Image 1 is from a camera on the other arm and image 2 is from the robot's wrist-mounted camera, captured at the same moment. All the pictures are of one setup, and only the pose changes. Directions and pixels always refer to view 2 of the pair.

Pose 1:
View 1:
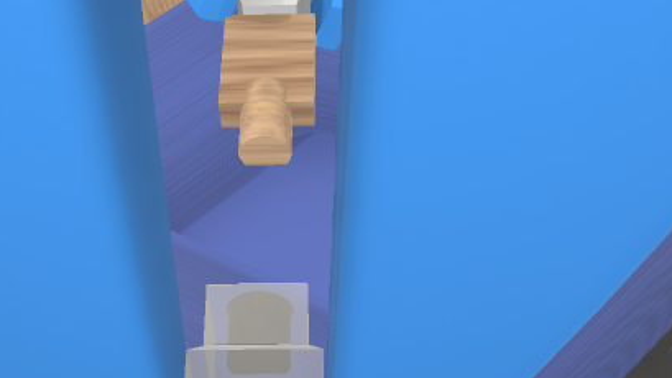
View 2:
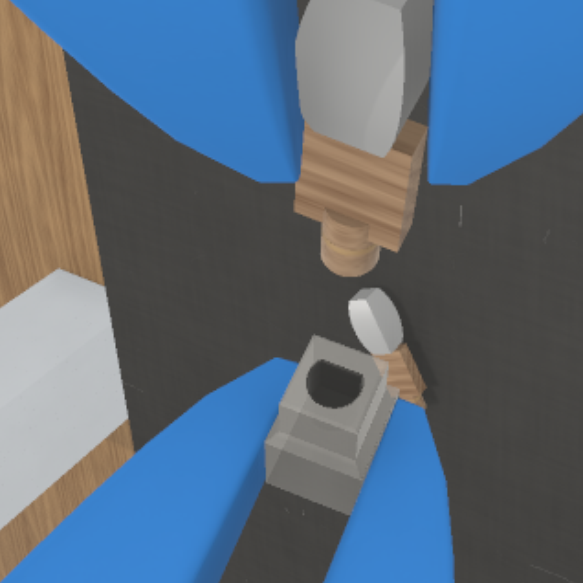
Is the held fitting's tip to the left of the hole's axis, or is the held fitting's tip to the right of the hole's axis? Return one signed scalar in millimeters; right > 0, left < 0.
0.9
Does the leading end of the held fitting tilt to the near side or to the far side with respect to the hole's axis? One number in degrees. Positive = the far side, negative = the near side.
0.1
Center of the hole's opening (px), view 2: (335, 381)
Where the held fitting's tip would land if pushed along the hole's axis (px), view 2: (343, 363)
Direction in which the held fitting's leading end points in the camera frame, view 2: [-0.13, 0.67, 0.73]

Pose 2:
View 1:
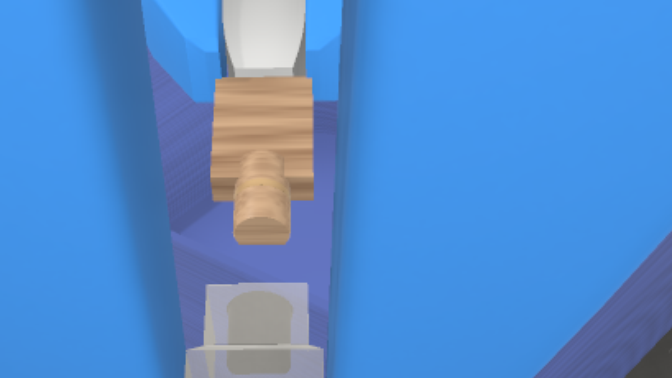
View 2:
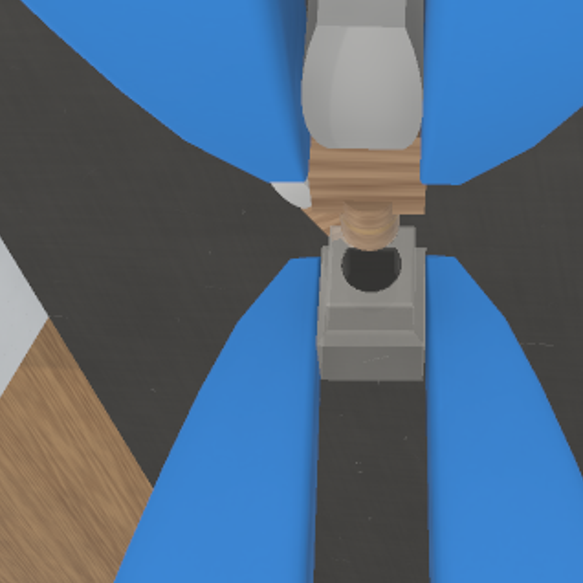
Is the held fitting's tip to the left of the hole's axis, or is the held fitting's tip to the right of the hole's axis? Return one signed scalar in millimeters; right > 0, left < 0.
0.0
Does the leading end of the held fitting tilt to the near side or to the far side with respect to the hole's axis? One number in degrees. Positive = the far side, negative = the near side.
0.0
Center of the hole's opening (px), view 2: (371, 264)
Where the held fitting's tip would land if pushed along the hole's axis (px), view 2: (371, 264)
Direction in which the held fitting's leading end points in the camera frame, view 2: [-0.05, 0.56, 0.82]

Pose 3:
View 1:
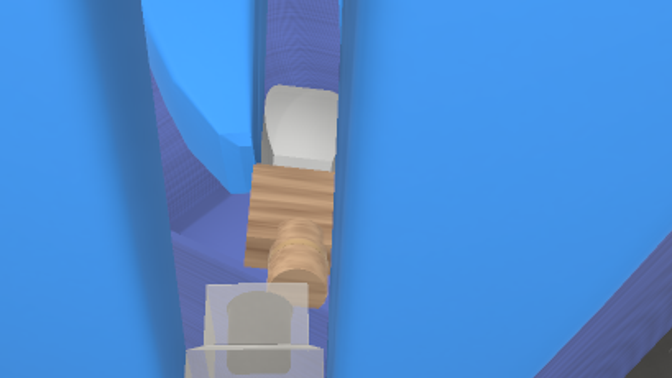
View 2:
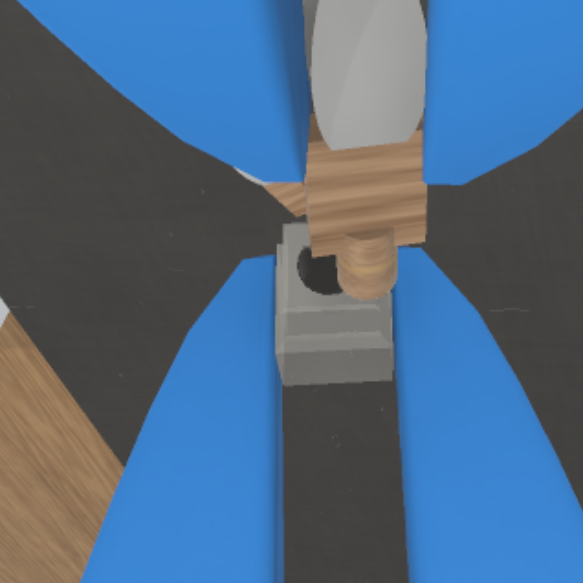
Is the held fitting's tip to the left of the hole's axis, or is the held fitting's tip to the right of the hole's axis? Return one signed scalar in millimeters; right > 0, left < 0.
4.0
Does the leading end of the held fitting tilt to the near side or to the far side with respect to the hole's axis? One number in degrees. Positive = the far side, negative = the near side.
-17.8
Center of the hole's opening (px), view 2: (330, 263)
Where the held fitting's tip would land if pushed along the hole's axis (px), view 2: (367, 279)
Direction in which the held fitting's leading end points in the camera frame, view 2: [-0.04, 0.77, 0.64]

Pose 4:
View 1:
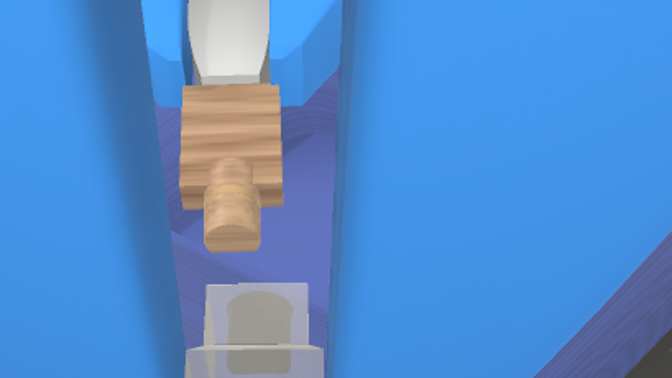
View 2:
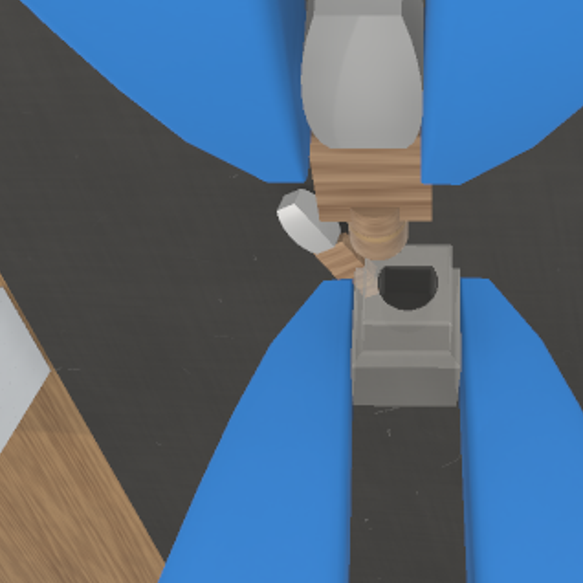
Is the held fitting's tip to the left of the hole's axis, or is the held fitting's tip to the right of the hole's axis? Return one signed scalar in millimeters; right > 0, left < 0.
-3.4
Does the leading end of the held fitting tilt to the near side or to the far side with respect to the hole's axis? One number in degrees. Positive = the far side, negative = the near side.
0.0
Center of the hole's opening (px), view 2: (407, 282)
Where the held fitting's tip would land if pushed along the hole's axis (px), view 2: (379, 276)
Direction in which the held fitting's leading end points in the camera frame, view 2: [-0.02, 0.61, 0.80]

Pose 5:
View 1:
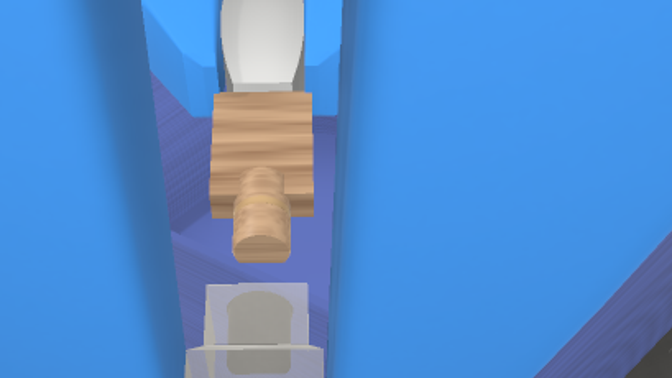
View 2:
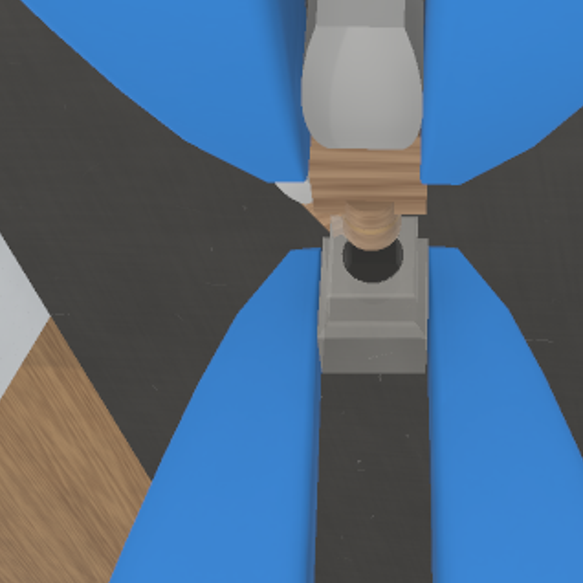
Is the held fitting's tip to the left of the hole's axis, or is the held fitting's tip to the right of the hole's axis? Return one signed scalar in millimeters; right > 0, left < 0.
0.0
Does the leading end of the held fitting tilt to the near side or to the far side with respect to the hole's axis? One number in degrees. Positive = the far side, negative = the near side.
0.0
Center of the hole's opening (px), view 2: (372, 254)
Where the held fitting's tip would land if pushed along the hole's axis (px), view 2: (373, 254)
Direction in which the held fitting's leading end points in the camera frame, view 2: [-0.05, 0.56, 0.83]

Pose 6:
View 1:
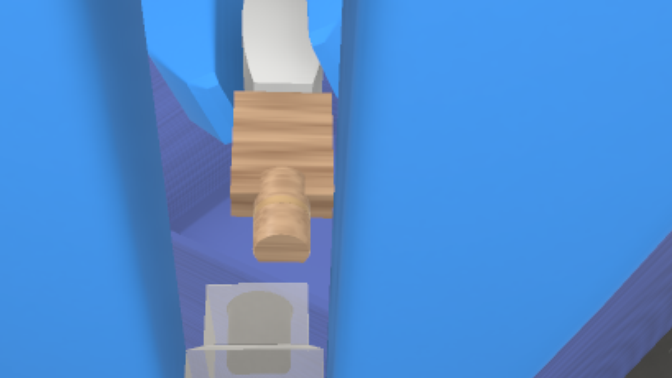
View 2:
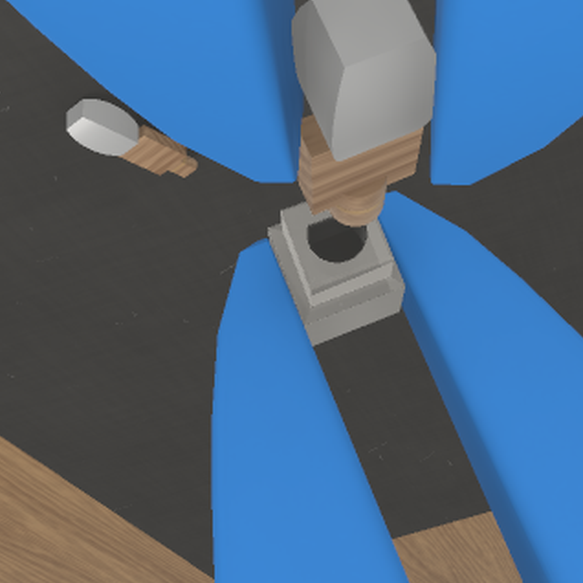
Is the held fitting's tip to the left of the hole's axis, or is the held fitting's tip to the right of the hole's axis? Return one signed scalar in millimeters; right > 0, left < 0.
1.9
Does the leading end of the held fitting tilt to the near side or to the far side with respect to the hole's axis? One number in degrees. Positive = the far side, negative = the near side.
0.0
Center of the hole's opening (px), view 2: (337, 233)
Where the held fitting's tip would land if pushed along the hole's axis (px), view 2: (353, 223)
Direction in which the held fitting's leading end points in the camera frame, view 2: [-0.11, 0.45, 0.89]
